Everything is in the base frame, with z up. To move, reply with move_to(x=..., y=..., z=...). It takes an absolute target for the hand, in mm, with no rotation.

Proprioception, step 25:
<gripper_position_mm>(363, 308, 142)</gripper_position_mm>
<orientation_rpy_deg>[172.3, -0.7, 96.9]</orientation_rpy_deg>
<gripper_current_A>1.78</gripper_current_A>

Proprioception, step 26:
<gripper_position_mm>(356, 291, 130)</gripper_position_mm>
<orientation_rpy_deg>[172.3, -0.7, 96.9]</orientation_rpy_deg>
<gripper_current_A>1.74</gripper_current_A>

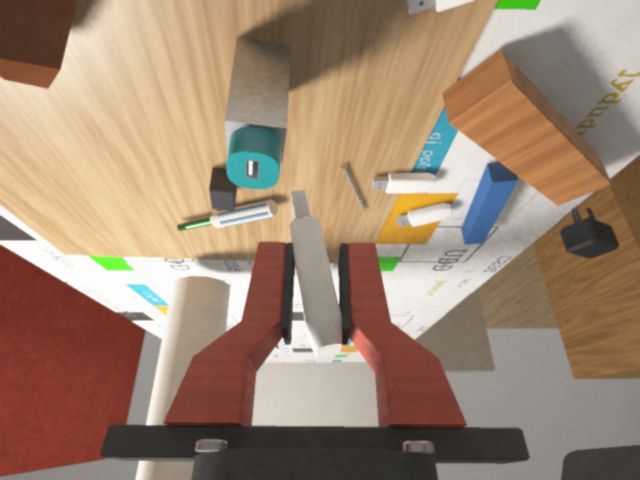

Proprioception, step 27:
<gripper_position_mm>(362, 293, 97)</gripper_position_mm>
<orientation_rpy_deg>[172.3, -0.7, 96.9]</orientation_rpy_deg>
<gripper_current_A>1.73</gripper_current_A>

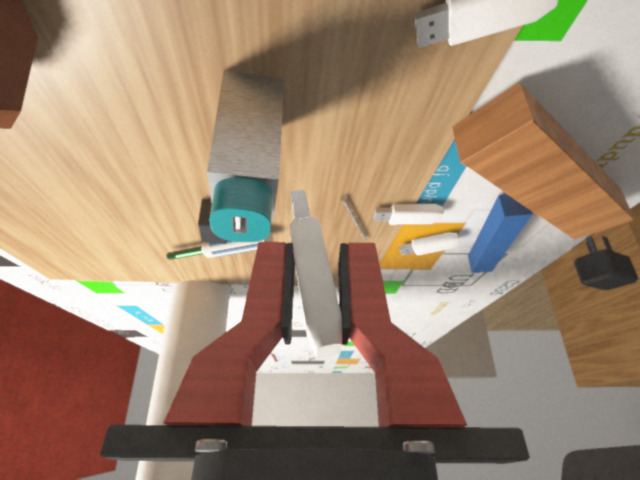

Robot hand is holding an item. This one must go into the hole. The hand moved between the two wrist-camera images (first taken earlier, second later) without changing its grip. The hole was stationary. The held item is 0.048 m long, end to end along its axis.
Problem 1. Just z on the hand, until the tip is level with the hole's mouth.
move_to(x=362, y=293, z=90)
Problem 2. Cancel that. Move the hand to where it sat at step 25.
move_to(x=363, y=308, z=142)
